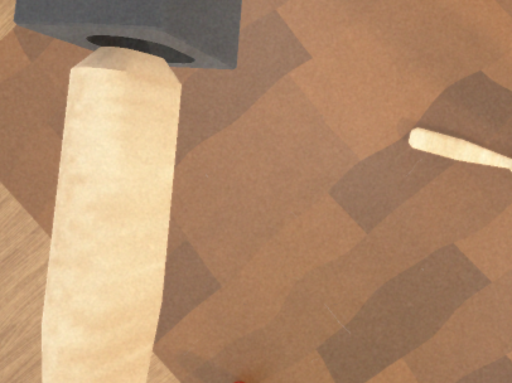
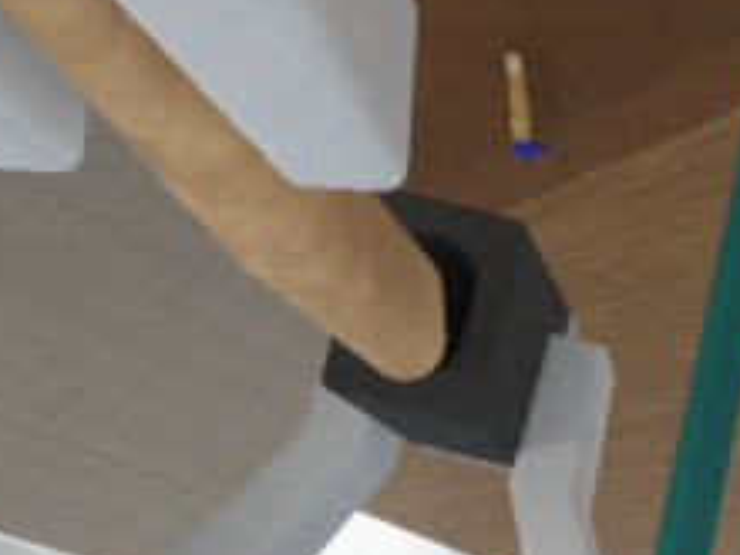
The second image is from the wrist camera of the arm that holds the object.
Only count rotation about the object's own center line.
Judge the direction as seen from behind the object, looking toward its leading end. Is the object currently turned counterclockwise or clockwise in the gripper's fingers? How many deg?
7.6 degrees counterclockwise

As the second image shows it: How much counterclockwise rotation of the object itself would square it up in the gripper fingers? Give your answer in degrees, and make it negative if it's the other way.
-7.6

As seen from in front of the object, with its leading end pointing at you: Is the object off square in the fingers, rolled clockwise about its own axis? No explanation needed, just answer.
yes
